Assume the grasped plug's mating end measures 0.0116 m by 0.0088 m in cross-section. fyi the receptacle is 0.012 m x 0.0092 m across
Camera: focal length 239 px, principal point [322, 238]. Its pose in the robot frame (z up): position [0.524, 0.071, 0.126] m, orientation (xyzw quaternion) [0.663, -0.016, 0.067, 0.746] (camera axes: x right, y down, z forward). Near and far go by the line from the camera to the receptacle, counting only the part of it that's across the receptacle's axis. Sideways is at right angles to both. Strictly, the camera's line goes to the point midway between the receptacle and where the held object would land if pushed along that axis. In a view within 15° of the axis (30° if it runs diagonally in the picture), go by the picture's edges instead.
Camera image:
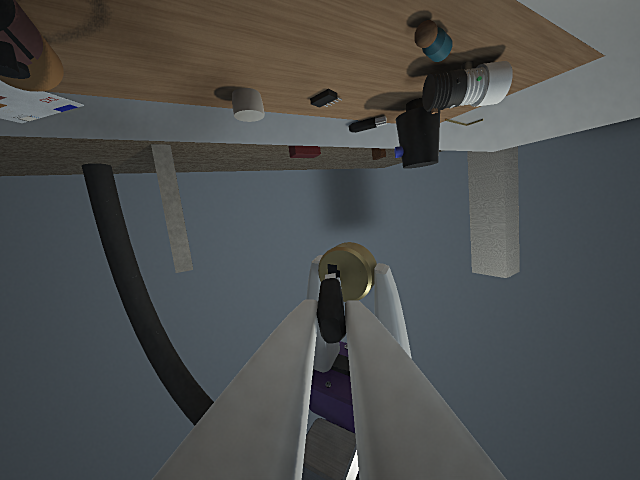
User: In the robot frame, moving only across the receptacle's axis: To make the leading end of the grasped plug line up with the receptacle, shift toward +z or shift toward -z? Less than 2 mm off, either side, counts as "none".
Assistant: -z
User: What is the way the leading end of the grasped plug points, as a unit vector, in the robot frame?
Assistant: [0.13, -0.99, -0.06]
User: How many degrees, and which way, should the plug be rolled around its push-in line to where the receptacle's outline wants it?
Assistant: 11° clockwise.
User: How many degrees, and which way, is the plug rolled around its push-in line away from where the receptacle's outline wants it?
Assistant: 11° counterclockwise.
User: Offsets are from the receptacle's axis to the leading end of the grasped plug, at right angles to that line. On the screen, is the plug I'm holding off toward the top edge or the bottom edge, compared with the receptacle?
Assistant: bottom
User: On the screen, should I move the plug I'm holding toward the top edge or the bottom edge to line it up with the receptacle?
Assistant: top
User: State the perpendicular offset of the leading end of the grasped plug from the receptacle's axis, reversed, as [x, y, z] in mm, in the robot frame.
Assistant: [-2.9, -1.7, -3.2]
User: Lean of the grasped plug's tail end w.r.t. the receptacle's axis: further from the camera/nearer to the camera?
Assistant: nearer
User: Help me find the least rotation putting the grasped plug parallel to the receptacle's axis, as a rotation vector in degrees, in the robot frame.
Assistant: [-1, -2, 26]
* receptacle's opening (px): [332, 272]
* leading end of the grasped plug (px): [331, 282]
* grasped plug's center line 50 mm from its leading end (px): [331, 324]
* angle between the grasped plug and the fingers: 0°
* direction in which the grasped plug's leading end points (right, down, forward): [0.04, -0.19, 0.98]
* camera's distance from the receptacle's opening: 16.4 cm
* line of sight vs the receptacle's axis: 33°
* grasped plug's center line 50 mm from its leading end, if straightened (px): [284, 321]
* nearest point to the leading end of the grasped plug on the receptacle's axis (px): [326, 277]
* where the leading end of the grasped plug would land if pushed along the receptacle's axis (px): [337, 277]
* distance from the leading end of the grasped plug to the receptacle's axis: 0.0047 m
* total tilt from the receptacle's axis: 26°
